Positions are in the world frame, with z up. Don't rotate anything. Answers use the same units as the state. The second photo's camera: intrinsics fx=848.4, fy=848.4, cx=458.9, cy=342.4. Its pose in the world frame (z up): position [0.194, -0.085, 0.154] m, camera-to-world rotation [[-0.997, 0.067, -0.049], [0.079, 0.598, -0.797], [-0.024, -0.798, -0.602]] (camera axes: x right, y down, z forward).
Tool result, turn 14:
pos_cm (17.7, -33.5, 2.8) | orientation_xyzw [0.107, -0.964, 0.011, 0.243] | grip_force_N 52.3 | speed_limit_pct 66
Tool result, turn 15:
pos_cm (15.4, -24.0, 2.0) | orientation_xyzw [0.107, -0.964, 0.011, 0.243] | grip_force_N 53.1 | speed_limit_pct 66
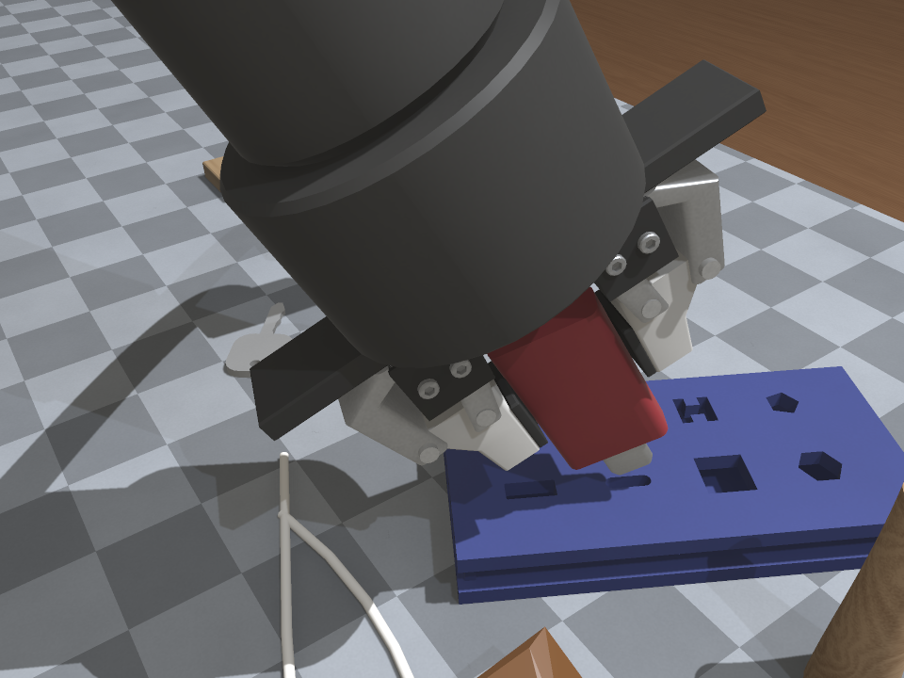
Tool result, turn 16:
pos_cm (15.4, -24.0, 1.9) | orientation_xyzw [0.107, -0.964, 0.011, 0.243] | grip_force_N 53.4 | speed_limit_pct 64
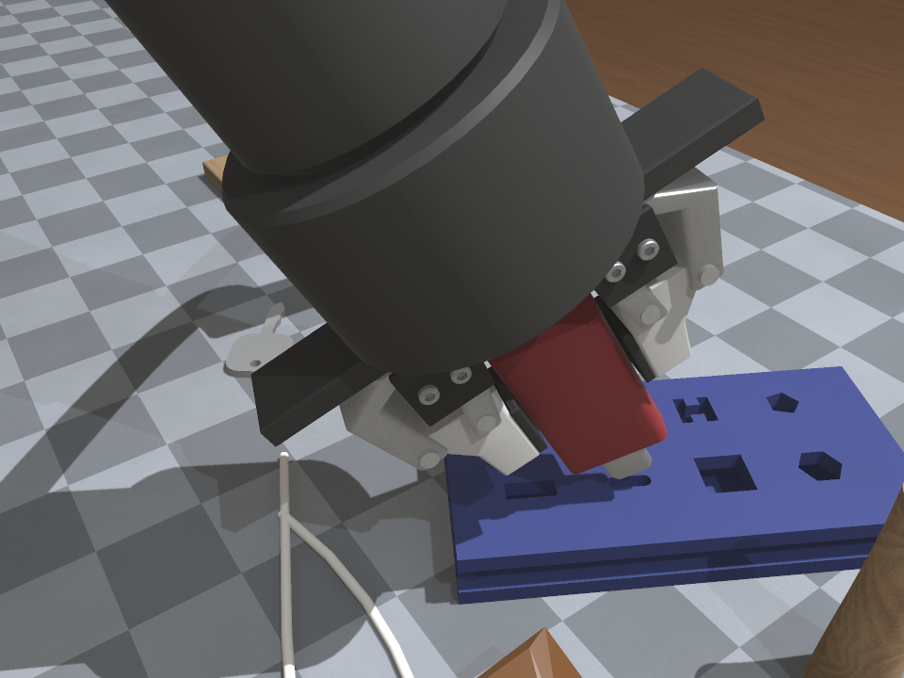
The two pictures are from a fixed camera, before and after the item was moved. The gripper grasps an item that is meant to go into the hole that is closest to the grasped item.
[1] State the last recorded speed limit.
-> 64%
